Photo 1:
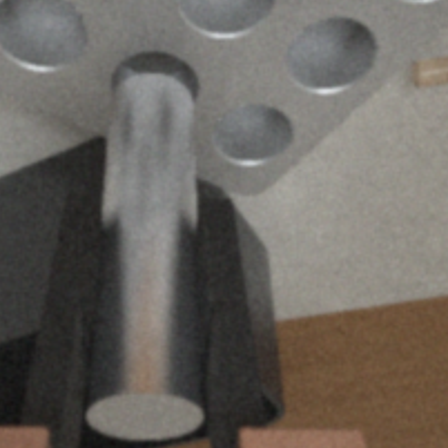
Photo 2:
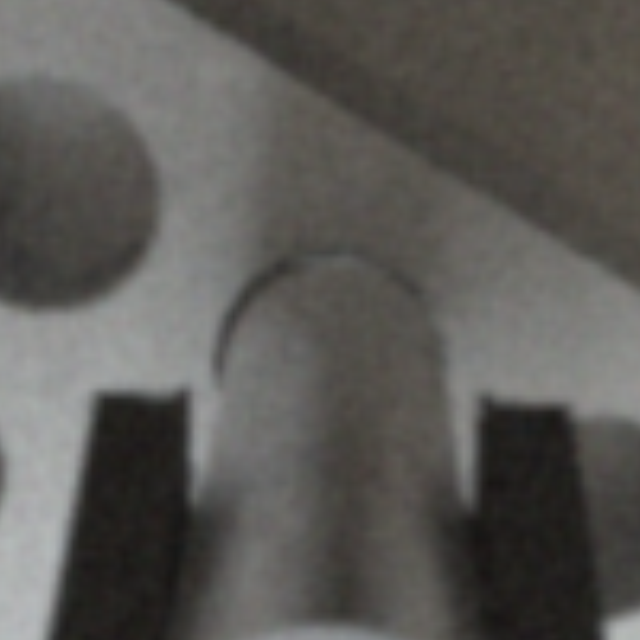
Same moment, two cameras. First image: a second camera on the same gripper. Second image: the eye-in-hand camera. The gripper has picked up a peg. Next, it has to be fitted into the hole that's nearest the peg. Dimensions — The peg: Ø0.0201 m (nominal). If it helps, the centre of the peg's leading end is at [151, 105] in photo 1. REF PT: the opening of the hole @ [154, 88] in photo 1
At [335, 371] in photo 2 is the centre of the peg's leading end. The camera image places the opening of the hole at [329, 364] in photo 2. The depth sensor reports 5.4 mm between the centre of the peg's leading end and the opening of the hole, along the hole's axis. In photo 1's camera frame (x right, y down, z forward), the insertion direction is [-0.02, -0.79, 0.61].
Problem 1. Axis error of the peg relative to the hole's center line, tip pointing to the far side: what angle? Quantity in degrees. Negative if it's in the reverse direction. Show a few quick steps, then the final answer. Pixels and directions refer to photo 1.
Tip at [151, 105]
50 mm back along its center line: [148, 274]
If it were straight, that would be at [148, 274]
The difference has a component of 0.0 px to the far side
At about 2.82 px/mm, that's 0.0 / 2.82 = 0.0 mm
Its tail end leans asin(0.0 / 50) = 0° that way
Final answer: 0
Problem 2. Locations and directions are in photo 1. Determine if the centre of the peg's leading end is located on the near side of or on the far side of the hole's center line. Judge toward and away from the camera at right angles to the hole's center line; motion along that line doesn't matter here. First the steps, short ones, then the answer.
Photo 1: tip at [151, 105], hole at [154, 88]
Photo 2: tip at [335, 371], hole at [329, 364]
Let g be the gap along the axis, d the offset away from photo 1's camera, and s the offset to the right in photo 1
s ≈ -0.5 mm
In photo 1 it looks 4.3 mm out along the axis: 0.65 g + 0.76 d = 4.3
In photo 2 it looks 0.6 mm out along the axis: 0.28 g - 0.96 d + 0.01 s = 0.6
Solving: g = 5.5 mm, d = 1.0 mm
Final answer: far side
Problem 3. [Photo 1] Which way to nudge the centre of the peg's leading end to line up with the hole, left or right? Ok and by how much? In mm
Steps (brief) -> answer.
Tip at [151, 105], hole at [154, 88]
Gap along the axis ≈ 5.4 mm
Pushed straight in, it lands at [152, 91]
Its miss has a component of 2.2 px left
Scale that way ≈ 4.01 px/mm
Offset = 2.2 / 4.01 = 0.5 mm
Final answer: 0.5 mm right
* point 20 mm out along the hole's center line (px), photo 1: [153, 145]
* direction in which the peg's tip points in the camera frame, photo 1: [-0.02, -0.79, 0.61]
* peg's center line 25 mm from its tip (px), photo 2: [333, 460]
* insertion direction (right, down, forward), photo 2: [-0.05, -0.35, 0.93]
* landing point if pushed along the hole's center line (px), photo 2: [335, 355]
